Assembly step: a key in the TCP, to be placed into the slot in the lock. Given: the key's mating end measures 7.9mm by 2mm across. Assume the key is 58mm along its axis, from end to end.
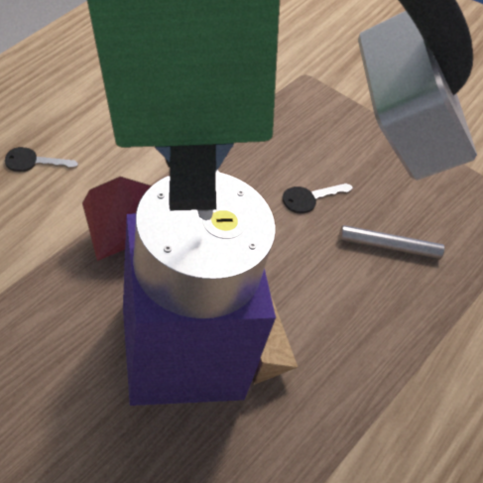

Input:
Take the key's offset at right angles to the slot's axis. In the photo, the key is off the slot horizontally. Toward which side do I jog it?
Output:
The right side
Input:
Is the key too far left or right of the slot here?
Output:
left
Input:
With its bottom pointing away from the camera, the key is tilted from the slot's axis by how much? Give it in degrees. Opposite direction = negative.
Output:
+4
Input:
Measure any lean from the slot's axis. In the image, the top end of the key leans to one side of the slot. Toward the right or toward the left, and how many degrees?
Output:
Toward the left, 14°
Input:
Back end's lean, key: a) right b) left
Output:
b
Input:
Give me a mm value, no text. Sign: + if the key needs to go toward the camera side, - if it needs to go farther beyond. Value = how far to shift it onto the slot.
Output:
-6.3
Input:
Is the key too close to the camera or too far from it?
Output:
Too close
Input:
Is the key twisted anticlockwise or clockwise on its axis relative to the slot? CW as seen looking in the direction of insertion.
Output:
clockwise
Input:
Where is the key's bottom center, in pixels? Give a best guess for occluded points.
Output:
x=207, y=219
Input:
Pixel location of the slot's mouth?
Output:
x=224, y=220
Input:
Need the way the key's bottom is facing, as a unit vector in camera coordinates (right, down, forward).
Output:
[0.22, 0.60, 0.77]
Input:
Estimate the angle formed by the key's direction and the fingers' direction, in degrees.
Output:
5°
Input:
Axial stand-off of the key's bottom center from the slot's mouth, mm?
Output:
5.6 mm
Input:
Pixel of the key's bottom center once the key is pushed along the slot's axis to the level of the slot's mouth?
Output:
x=206, y=226
